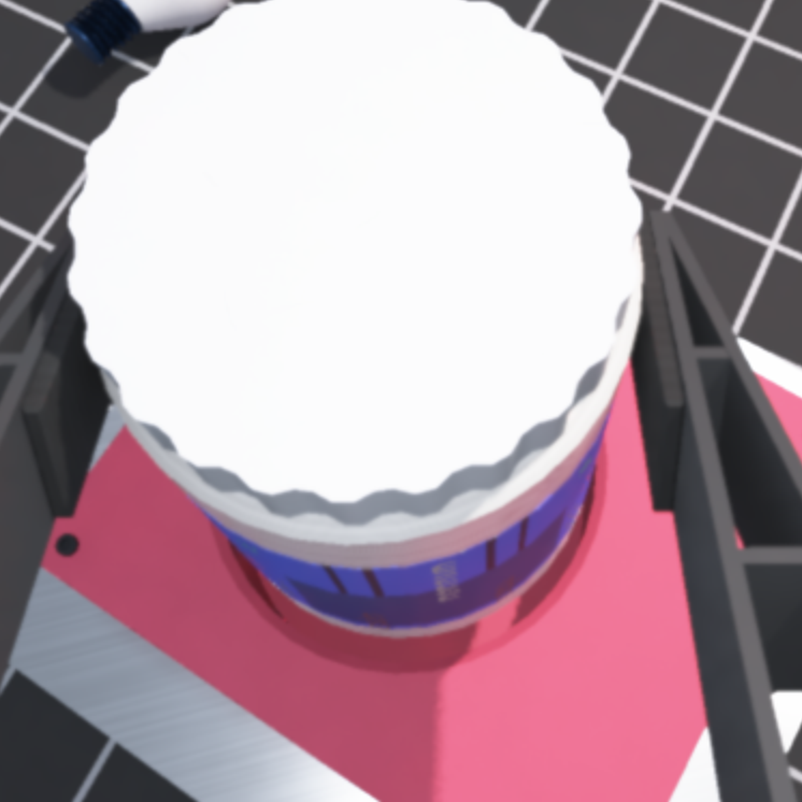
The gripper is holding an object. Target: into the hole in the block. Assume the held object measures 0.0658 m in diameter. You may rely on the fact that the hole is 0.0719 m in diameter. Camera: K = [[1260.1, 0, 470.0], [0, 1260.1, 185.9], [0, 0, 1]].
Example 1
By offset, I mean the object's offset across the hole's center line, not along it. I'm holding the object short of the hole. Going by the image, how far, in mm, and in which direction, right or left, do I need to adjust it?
0.7 mm, left

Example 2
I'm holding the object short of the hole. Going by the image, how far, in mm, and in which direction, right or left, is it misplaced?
0.7 mm, right

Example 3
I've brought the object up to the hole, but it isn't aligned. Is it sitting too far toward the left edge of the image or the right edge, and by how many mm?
The right edge, 0.7 mm
